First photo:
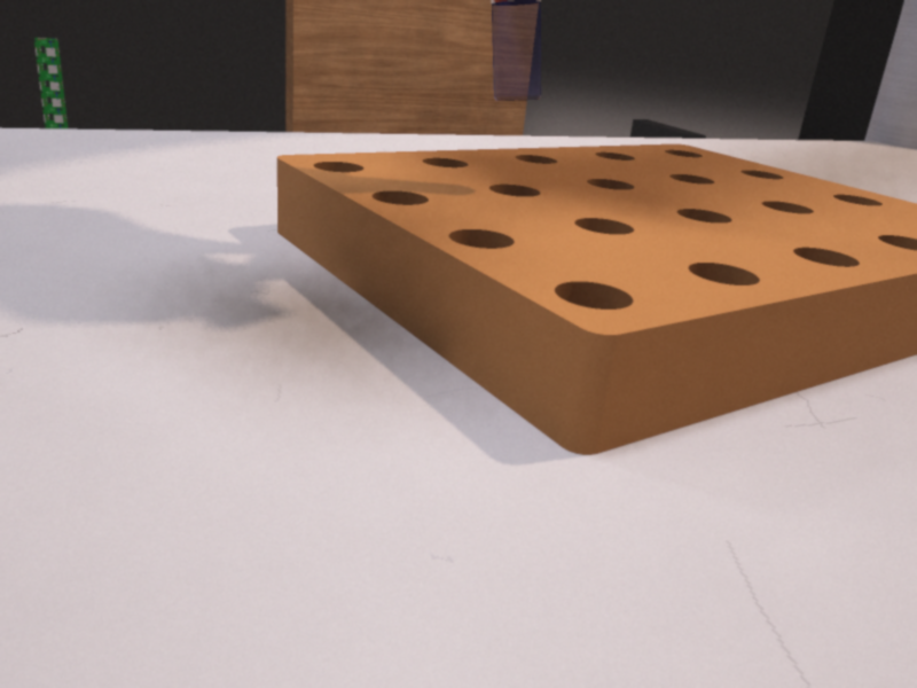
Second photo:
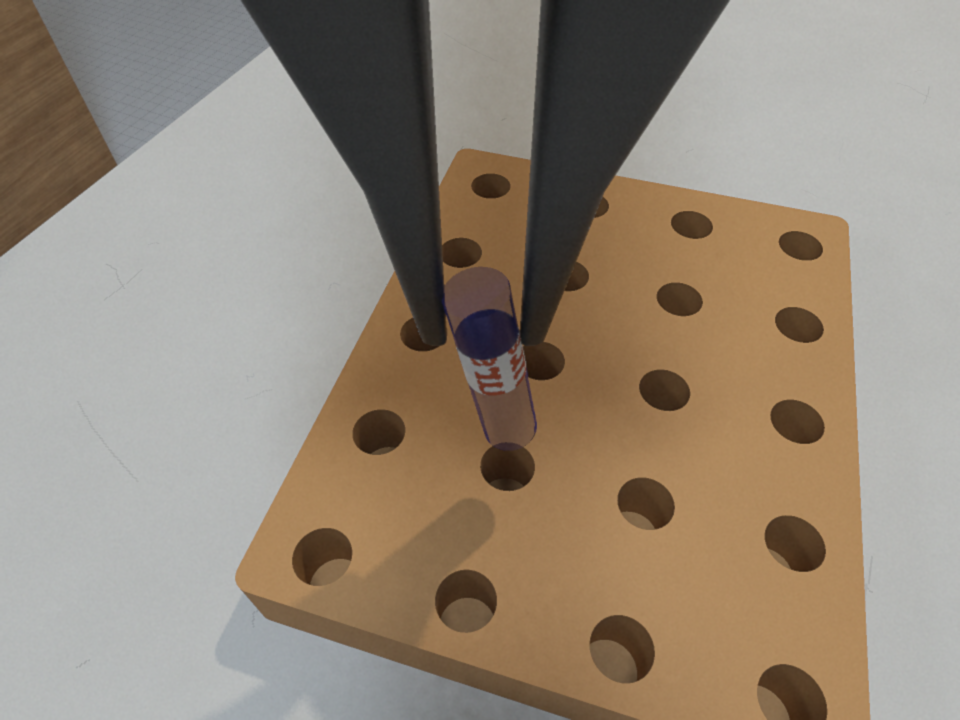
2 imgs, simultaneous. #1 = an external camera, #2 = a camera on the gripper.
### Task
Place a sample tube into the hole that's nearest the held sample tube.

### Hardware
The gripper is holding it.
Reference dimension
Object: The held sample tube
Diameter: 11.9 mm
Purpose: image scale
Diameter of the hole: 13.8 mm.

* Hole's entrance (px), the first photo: (514, 190)
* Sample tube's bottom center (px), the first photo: (517, 100)
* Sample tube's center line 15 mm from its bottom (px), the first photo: (516, 36)
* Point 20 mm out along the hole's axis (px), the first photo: (523, 112)
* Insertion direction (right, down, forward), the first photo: [-0.09, 0.91, 0.41]
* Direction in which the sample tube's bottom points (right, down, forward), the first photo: [0.04, 0.95, 0.30]
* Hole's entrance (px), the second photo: (507, 466)
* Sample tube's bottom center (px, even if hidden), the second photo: (510, 429)
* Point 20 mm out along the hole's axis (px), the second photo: (510, 424)
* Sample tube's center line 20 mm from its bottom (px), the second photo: (497, 377)
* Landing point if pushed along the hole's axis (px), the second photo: (507, 477)
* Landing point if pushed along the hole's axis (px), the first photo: (507, 191)

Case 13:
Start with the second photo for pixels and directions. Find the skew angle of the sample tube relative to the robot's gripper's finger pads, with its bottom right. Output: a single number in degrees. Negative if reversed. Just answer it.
+10

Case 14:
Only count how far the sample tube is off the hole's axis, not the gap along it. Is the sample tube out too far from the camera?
No

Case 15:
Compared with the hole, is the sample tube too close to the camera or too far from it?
Too close

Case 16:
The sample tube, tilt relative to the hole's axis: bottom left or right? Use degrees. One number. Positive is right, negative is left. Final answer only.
+10

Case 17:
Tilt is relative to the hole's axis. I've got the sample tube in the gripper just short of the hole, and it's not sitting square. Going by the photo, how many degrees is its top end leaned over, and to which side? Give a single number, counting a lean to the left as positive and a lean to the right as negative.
10°
